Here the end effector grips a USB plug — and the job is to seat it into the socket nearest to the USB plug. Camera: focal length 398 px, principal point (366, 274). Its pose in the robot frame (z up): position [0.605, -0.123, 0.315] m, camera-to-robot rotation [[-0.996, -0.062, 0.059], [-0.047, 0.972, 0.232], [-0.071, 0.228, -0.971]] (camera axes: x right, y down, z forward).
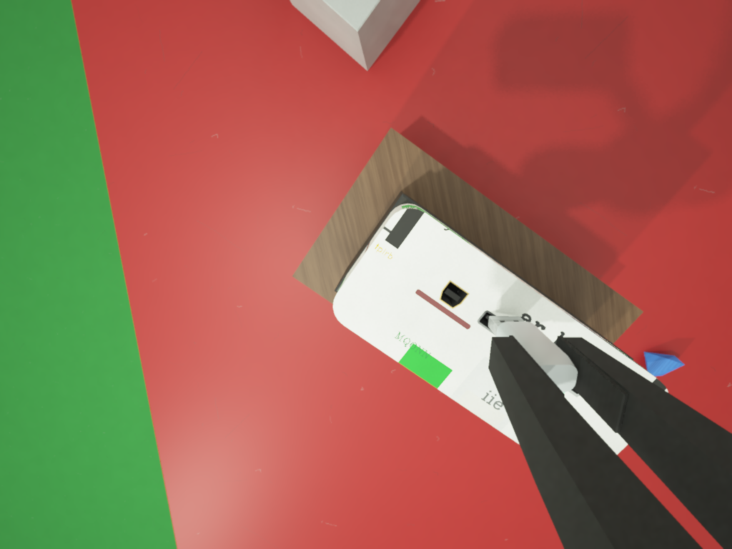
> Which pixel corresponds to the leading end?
(503, 321)
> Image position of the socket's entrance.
(495, 325)
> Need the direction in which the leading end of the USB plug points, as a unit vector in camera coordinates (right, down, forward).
[-0.02, -0.28, 0.96]
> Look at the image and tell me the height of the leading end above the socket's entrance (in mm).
2.7 mm
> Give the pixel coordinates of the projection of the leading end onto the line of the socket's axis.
(497, 327)
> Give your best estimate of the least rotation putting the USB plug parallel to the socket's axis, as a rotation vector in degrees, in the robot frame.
[3, 5, 0]
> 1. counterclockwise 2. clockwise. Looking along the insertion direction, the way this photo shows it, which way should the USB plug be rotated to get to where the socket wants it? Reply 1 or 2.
2
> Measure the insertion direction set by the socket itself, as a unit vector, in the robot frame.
[0.00, 0.00, -1.00]
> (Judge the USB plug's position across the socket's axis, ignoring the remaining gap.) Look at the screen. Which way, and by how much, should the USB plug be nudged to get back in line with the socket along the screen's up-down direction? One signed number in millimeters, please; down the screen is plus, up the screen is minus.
+2.8 mm
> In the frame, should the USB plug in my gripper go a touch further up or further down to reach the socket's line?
down
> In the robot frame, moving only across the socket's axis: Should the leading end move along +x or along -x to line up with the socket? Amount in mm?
+x, 2.2 mm
